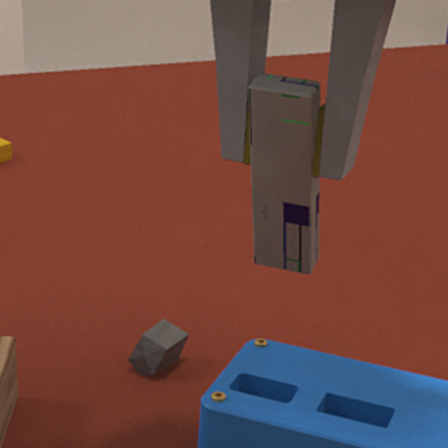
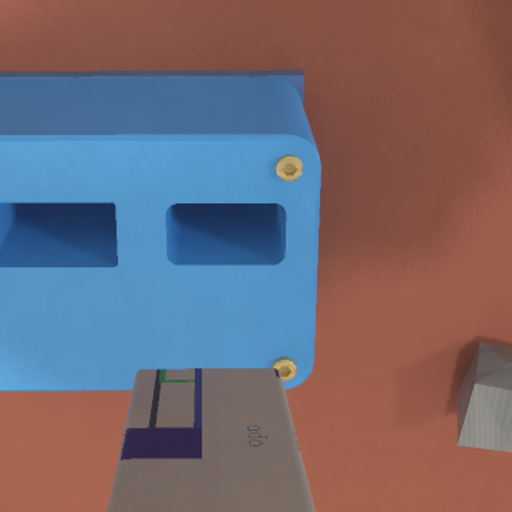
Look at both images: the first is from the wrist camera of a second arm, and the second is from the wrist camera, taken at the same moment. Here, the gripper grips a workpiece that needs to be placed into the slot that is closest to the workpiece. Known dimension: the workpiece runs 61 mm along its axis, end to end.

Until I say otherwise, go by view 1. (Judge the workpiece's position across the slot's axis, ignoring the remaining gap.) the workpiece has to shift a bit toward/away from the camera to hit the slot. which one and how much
toward, 1.1 mm
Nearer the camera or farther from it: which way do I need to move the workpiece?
Nearer the camera.
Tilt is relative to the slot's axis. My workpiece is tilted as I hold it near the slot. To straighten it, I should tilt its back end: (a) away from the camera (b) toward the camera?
a
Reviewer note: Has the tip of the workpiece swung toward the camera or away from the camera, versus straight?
The tip has swung 14° away from the camera.
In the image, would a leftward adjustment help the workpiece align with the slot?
Yes
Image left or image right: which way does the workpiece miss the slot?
Image right
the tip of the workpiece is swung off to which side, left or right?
right
